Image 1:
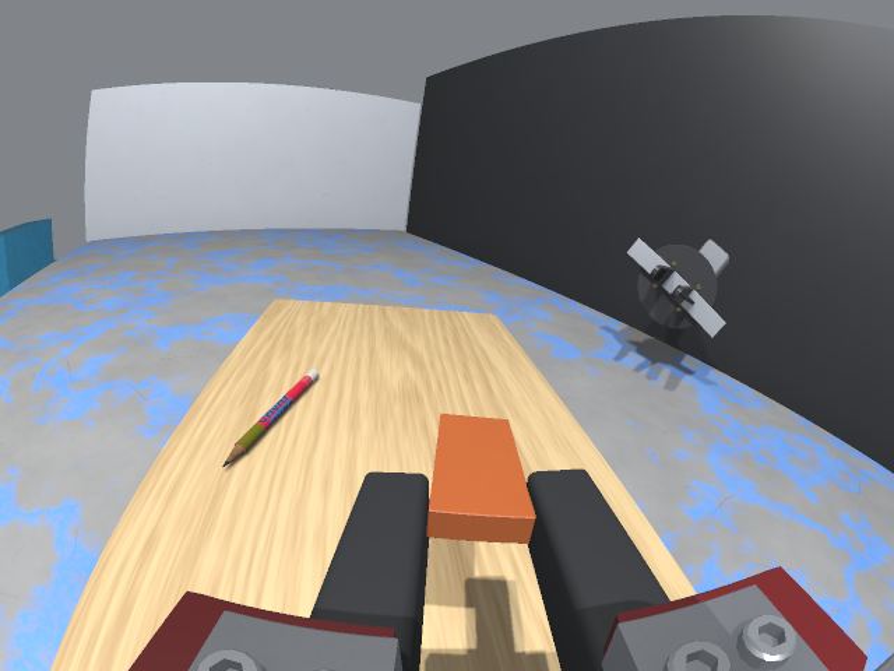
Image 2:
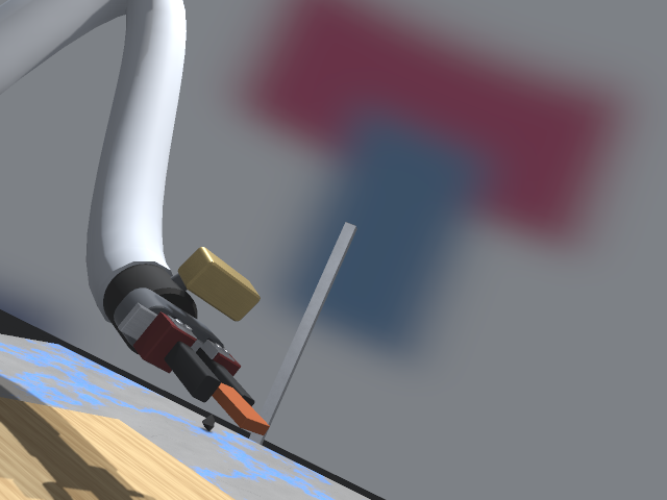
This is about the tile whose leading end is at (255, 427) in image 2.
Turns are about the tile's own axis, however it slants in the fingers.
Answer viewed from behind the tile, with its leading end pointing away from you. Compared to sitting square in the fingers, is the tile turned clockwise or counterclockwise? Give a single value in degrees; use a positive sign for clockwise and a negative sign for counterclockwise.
+6

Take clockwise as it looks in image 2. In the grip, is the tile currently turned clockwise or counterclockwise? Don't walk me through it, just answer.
Counterclockwise

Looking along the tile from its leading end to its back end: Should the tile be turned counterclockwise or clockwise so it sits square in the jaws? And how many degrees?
6° clockwise

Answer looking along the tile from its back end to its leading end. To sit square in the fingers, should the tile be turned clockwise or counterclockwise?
Counterclockwise
